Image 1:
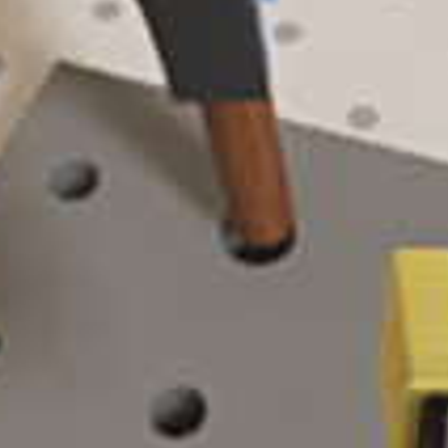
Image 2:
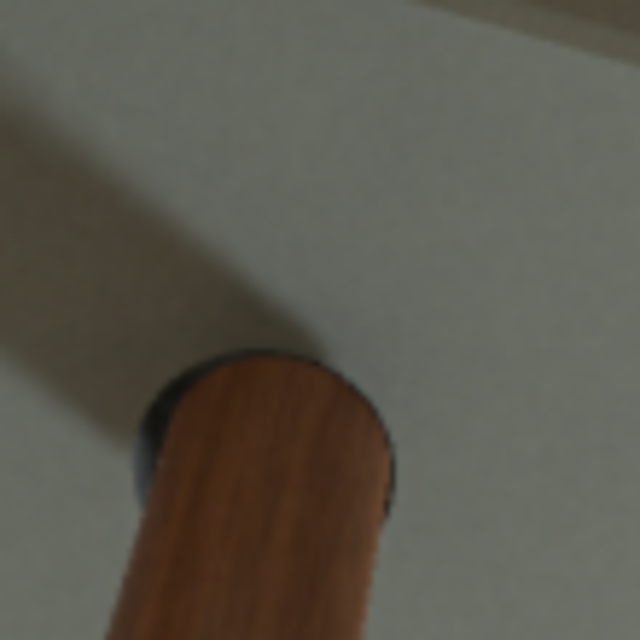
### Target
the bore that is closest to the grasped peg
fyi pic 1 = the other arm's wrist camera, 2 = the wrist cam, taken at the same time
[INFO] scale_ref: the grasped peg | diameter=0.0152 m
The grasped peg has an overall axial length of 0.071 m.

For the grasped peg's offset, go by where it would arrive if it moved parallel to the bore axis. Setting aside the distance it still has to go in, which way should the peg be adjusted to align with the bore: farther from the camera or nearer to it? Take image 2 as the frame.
Farther

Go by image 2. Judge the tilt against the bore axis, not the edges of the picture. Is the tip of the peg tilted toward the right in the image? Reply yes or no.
yes

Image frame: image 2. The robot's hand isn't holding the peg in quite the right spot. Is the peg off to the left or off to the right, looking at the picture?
It's off to the right.
